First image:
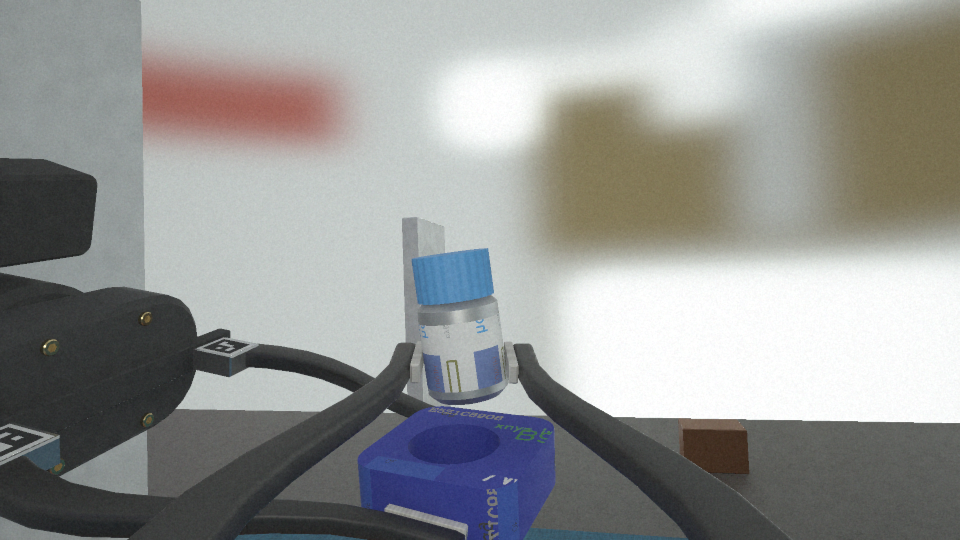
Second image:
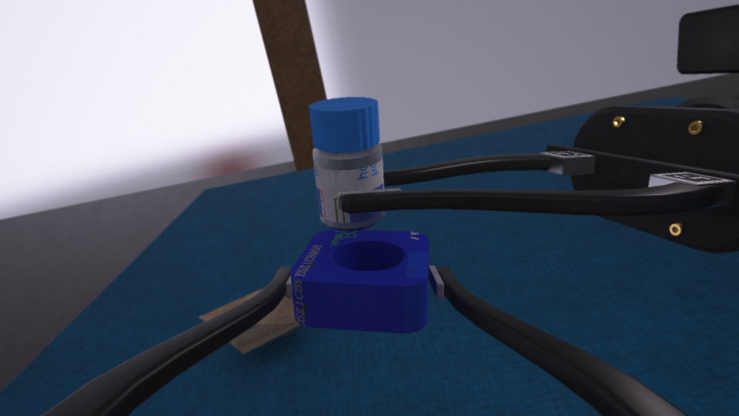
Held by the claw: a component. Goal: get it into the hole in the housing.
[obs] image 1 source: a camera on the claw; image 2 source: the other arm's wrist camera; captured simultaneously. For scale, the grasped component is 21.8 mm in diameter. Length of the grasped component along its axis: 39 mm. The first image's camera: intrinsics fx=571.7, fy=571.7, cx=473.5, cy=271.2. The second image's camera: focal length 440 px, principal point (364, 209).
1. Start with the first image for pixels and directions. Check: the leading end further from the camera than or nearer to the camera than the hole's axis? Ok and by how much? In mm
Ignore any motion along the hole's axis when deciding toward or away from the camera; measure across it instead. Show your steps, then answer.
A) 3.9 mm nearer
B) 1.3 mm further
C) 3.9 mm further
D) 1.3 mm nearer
The first image: leading end at (469, 394), hole at (454, 442)
The second image: leading end at (352, 219), hole at (369, 254)
Let g be the gap along the axis, d the offset away from the first image's camera, and s the offset to the right in the first image
s ≈ 4.8 mm
In the first image it looks 12.3 mm out along the axis: 0.91 g + 0.41 d - 0.01 s = 12.3
In the second image it looks -5.2 mm across the axis (right is positive): -0.95 d - 0.31 s = -5.2
Solving: g = 11.8 mm, d = 3.9 mm
Answer: C
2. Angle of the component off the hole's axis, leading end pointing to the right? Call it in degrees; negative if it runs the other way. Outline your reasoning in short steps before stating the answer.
Leading end at (469, 394)
30 mm back along its center line: (454, 285)
If it were straight, that would be at (464, 285)
The difference has a component of 9.9 px to the left
At about 3.76 px/mm, that's 9.9 / 3.76 = 2.6 mm
Its tail end leans asin(2.6 / 30) = 5° that way, so its leading end points to the right
Answer: 5
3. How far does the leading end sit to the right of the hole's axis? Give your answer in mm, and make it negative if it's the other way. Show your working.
Leading end at (469, 394), hole at (454, 442)
Gap along the axis ≈ 11.7 mm
Pushed straight in, it lands at (471, 435)
Its miss has a component of 17.8 px to the right
Scale that way ≈ 3.69 px/mm
Offset = 17.8 / 3.69 = 4.8 mm
Answer: 4.8
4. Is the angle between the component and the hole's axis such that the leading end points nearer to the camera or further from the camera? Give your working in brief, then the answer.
Leading end at (469, 394)
30 mm back along its center line: (454, 285)
If it were straight, that would be at (464, 285)
The difference has a component of 1.2 px further from the camera
At about 0.59 px/mm, that's 1.2 / 0.59 = 2.0 mm
Its tail end leans asin(2.0 / 30) = 4° that way, so its leading end points nearer to the camera
Answer: nearer
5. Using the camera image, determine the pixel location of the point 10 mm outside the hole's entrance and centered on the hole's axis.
(452, 406)
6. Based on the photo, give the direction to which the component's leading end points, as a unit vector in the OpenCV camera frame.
[0.14, 0.99, 0.07]
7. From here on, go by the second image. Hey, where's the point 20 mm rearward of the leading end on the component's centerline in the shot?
(348, 162)
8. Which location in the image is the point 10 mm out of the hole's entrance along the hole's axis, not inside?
(368, 227)
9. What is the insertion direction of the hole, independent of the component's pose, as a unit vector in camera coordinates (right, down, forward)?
[0.02, 0.95, 0.32]
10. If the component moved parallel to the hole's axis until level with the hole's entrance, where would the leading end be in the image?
(354, 251)
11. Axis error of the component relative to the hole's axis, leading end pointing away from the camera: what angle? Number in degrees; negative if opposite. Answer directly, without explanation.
6
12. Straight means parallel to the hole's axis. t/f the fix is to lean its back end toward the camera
false
